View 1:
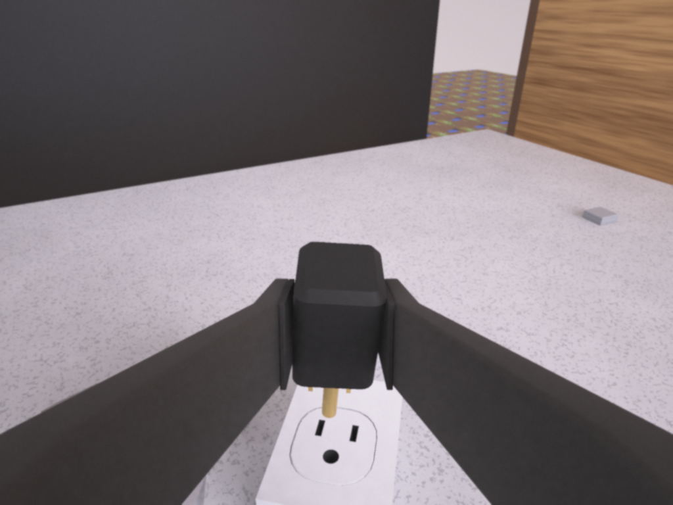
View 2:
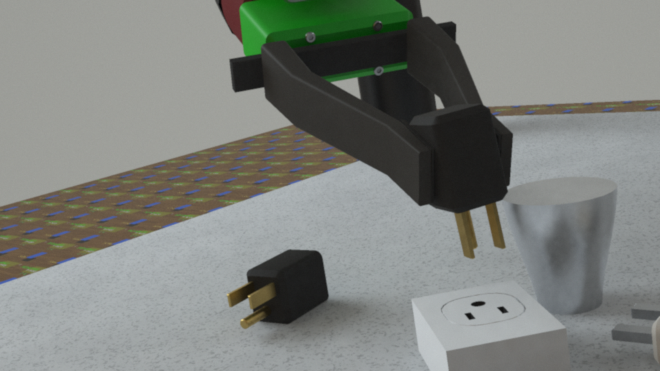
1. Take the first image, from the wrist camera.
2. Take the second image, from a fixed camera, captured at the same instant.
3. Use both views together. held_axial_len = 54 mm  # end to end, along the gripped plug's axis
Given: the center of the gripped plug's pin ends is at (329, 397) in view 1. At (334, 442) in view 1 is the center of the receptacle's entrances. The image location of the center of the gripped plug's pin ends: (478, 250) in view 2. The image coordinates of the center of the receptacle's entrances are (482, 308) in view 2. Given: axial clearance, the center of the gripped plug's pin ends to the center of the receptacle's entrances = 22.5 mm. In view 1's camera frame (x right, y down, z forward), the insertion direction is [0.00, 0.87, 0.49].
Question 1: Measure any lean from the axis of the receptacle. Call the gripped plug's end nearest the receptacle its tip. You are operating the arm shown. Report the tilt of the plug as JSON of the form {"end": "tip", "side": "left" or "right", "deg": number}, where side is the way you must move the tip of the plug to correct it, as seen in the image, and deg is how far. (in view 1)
{"end": "tip", "side": "right", "deg": 4}
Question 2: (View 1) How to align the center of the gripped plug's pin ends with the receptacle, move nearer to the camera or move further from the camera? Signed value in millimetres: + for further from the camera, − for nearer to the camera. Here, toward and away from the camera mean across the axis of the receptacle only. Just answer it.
0.3
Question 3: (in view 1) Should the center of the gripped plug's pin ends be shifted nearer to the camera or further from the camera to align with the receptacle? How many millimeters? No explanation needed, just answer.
0.3 mm further
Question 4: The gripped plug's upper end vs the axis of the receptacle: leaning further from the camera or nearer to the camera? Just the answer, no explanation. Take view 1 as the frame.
Nearer
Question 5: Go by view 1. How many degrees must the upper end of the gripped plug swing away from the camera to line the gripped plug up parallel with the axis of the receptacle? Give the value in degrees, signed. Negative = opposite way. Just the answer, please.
4
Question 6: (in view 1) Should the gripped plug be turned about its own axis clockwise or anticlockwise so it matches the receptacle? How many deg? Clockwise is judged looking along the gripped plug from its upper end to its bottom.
11° clockwise
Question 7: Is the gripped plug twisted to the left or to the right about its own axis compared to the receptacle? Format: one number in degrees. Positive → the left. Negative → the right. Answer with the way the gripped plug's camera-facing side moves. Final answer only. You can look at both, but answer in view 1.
-11
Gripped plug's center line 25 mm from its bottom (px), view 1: (334, 343)
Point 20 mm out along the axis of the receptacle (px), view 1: (334, 402)
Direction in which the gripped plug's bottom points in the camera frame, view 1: [-0.07, 0.83, 0.55]
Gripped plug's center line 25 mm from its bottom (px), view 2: (464, 186)
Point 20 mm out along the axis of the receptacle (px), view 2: (476, 258)
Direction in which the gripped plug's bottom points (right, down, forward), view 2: [0.24, 0.96, 0.14]
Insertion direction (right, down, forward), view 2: [0.15, 0.97, 0.20]
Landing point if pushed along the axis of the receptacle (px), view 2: (486, 307)
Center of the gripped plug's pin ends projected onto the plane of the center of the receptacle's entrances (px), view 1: (329, 443)
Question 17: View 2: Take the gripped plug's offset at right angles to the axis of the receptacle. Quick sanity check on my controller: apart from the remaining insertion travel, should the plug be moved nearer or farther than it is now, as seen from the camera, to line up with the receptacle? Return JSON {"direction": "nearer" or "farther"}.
{"direction": "nearer"}
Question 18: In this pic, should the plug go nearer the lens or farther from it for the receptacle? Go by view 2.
Nearer
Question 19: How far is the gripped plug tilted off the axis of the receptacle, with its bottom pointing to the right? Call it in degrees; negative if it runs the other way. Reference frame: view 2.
5
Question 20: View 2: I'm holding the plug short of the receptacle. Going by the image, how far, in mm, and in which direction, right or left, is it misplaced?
1.3 mm, right
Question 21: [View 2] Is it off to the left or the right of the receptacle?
right
